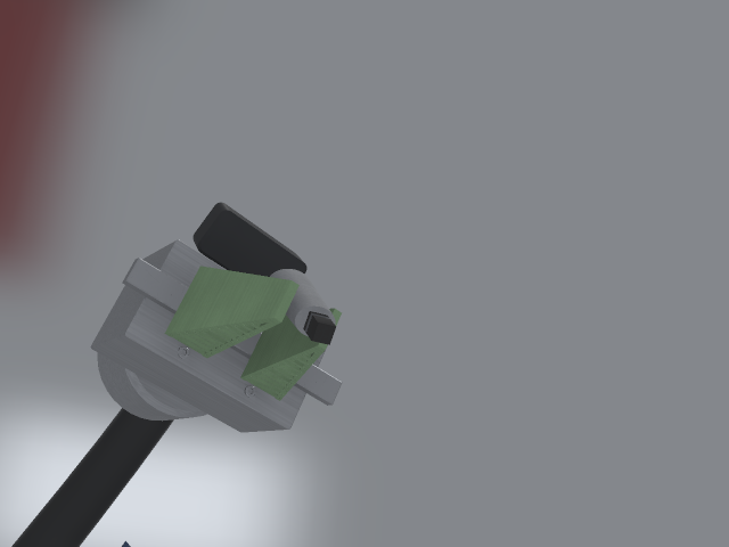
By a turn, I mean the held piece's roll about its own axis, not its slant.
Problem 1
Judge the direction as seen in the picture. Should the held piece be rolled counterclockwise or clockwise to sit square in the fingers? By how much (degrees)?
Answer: 17.5° clockwise
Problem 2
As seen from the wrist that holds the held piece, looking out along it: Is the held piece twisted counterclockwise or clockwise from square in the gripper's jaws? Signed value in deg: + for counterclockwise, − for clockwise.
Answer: -17.5
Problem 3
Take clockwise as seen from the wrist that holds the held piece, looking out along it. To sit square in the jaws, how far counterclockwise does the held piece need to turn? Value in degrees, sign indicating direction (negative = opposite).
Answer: 17.5
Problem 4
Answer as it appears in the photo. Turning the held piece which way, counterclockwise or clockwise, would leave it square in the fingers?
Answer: clockwise
